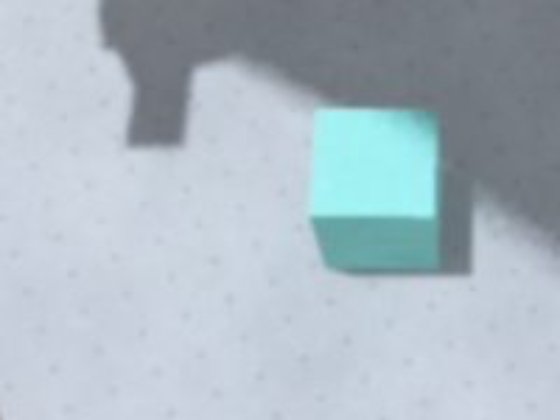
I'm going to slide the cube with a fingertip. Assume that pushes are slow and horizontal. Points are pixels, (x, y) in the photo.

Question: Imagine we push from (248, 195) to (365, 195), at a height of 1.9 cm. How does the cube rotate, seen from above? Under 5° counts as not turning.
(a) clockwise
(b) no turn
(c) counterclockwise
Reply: b
